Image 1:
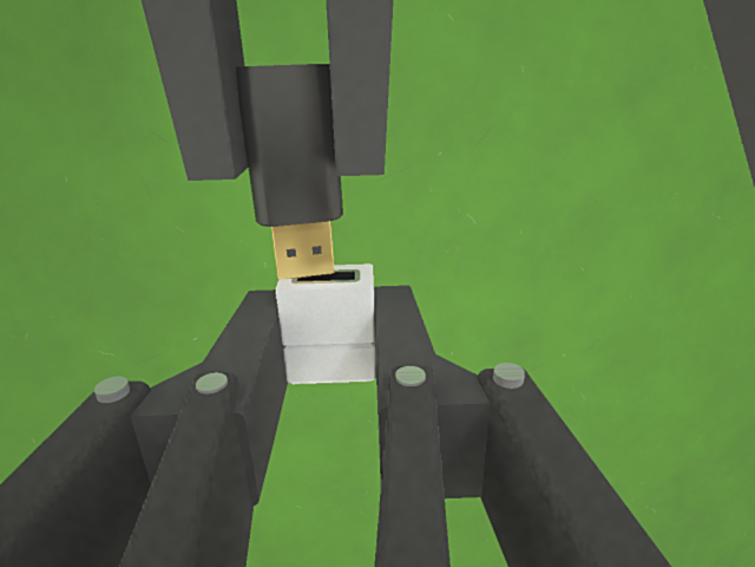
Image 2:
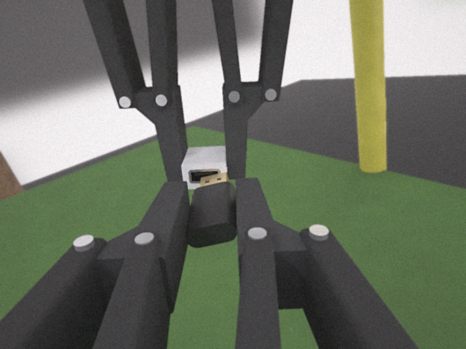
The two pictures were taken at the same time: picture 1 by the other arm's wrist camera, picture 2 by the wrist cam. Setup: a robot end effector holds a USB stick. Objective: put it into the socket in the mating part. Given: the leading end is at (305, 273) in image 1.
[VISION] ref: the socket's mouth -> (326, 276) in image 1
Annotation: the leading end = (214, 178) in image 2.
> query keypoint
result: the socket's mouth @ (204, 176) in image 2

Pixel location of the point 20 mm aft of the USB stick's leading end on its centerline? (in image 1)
(296, 180)

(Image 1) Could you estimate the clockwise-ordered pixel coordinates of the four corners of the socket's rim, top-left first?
(299, 273), (355, 271), (354, 280), (296, 282)

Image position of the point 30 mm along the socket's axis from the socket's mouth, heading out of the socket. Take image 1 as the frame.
(315, 130)

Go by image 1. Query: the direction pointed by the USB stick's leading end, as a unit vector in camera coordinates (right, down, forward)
[0.04, 0.92, 0.39]

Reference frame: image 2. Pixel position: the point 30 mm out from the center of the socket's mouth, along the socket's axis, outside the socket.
(198, 210)

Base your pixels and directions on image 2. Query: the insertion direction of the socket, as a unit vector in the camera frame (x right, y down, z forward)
[-0.01, -0.41, 0.91]

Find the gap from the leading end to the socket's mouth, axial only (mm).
0.3

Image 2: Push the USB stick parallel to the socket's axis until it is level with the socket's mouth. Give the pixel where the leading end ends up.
(214, 178)

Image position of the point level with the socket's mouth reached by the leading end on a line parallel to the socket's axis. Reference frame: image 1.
(306, 274)

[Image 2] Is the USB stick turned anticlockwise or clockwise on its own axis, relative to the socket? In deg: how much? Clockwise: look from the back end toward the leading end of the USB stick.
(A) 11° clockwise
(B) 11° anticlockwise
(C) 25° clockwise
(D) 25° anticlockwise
B

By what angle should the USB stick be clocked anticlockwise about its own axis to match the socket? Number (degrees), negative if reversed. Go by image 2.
-11

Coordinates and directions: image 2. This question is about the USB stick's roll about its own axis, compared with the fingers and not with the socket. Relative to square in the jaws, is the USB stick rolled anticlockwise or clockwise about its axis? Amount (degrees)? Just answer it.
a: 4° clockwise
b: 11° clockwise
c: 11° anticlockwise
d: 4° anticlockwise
c

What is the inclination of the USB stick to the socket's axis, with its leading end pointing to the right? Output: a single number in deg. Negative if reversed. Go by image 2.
-1

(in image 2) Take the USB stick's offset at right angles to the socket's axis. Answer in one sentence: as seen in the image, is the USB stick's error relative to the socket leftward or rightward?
Its error is rightward.

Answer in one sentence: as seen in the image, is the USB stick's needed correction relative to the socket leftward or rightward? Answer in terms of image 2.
Its needed correction is leftward.

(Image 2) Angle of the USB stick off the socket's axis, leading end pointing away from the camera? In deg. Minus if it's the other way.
-2

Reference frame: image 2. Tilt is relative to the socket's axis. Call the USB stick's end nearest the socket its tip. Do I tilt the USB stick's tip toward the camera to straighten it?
No.
